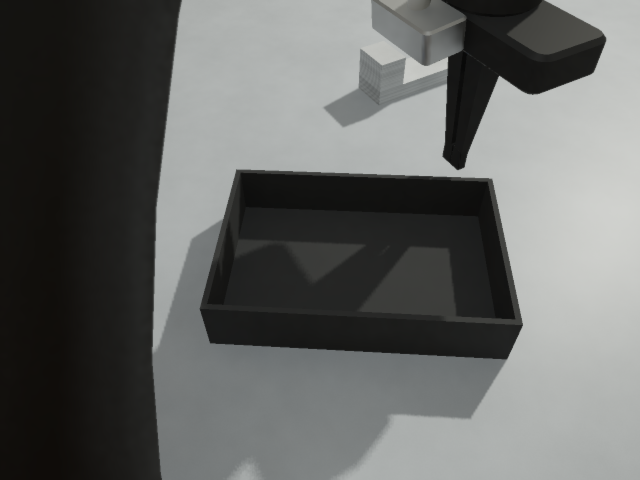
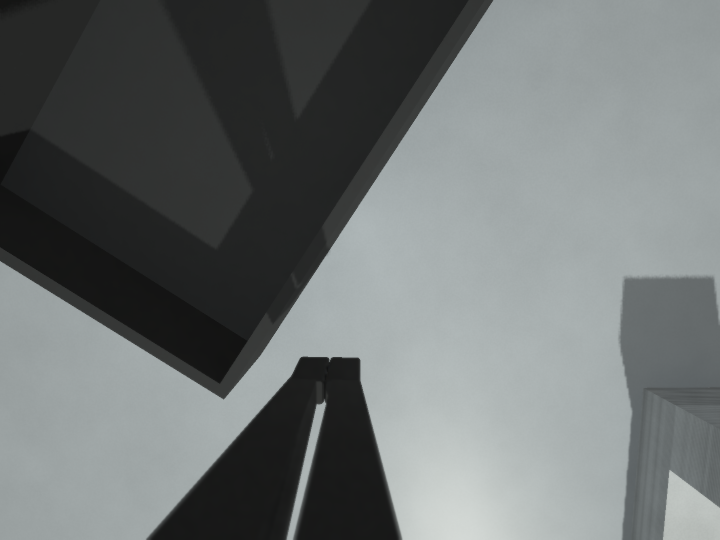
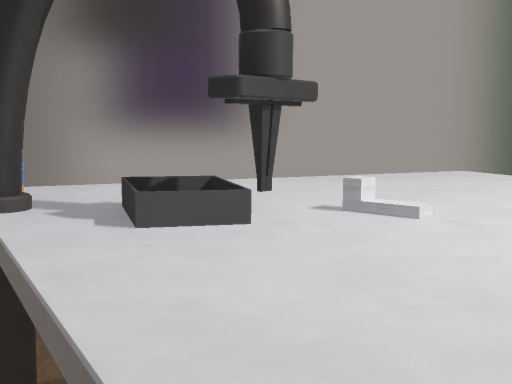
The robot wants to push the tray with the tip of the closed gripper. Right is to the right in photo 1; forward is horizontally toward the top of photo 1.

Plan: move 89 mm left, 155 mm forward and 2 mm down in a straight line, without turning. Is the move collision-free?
Yes
